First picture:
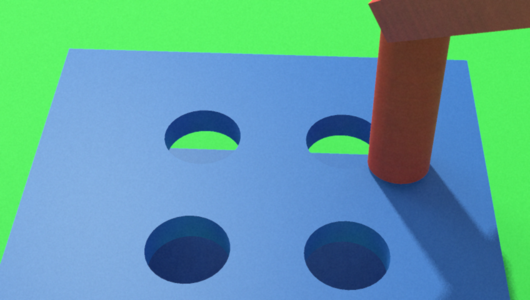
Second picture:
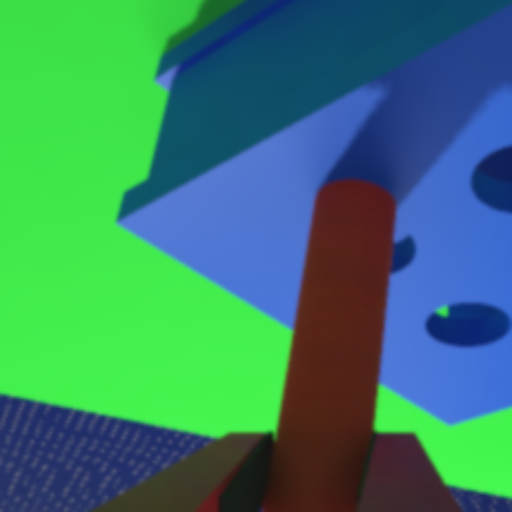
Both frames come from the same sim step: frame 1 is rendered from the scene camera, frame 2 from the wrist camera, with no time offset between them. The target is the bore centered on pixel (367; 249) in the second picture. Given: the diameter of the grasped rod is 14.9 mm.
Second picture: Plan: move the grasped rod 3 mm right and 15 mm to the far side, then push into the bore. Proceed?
Not yet. Tilt the grasped rod's tail end 3° right and 3° to the near side, pivoting on its tip. Then make that move, and guide it straight in.
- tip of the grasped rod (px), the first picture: (398, 162)
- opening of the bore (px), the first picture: (344, 140)
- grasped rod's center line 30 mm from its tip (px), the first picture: (411, 61)
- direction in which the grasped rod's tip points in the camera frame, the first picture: [0.00, 0.76, 0.65]
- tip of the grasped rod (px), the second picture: (355, 204)
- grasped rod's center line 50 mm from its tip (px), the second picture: (319, 477)
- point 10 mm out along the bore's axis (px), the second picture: (365, 292)
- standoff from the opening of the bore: 1 mm
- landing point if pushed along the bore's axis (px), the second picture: (356, 201)
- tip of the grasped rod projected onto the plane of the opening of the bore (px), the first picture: (398, 165)
